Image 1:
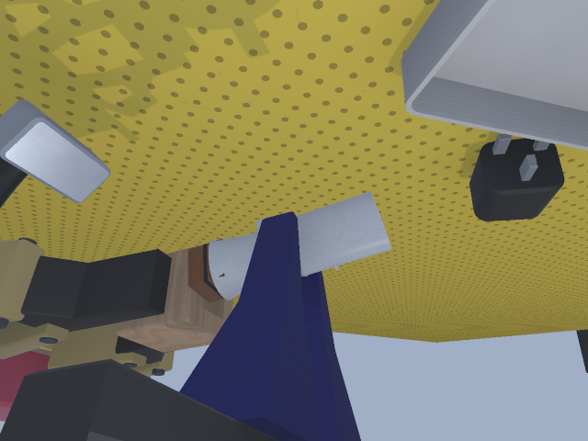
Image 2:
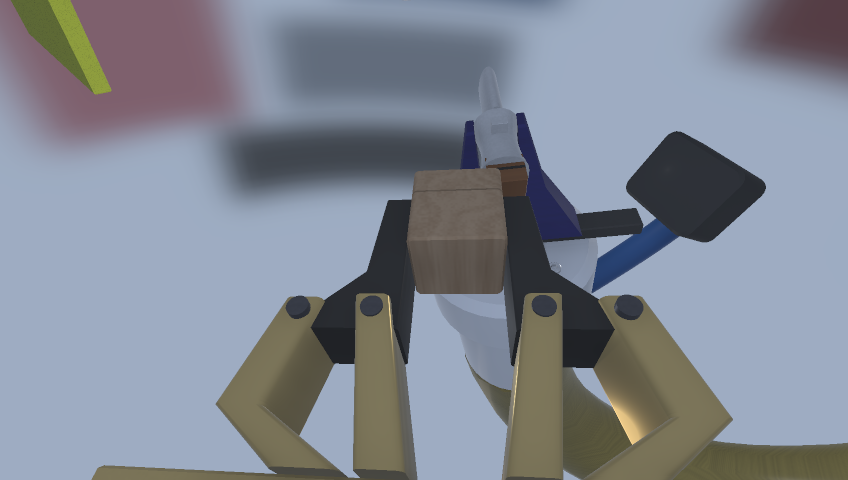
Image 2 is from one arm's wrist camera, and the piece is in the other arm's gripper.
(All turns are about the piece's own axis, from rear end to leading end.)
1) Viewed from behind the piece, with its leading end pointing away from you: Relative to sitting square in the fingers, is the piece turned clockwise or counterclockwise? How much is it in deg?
counterclockwise, 5.1°
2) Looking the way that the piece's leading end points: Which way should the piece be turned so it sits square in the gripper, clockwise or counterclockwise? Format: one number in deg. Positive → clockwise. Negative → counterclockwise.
5.1
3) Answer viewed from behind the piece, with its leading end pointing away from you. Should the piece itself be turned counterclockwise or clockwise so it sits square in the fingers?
clockwise
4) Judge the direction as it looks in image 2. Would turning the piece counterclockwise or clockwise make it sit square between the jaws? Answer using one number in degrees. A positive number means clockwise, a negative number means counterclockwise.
-5.1
